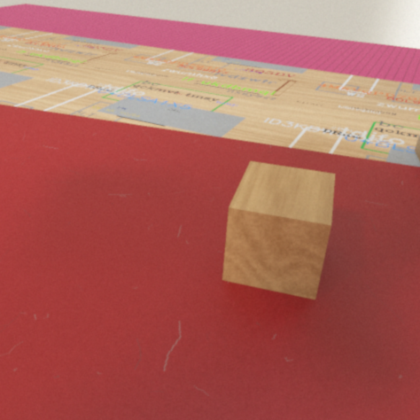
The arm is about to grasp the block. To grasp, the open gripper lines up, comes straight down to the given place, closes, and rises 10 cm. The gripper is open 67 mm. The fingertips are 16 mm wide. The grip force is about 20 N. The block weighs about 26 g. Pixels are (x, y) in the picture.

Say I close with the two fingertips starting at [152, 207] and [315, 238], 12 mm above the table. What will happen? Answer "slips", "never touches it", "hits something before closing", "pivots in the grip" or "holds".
hits something before closing
